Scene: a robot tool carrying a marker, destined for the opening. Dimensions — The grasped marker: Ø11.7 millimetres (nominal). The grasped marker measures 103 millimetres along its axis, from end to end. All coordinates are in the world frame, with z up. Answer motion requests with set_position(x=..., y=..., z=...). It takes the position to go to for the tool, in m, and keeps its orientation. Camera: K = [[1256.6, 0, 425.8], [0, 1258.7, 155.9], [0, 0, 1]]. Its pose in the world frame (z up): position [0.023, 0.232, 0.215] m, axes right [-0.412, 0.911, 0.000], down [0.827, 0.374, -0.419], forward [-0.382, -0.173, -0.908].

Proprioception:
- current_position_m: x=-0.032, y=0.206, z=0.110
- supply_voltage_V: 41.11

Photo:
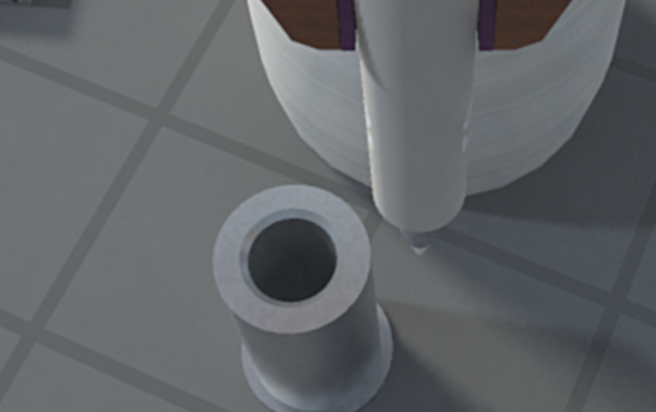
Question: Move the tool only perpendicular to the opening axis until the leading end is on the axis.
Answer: set_position(x=-0.024, y=0.190, z=0.110)
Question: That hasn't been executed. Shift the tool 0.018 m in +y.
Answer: set_position(x=-0.032, y=0.224, z=0.110)
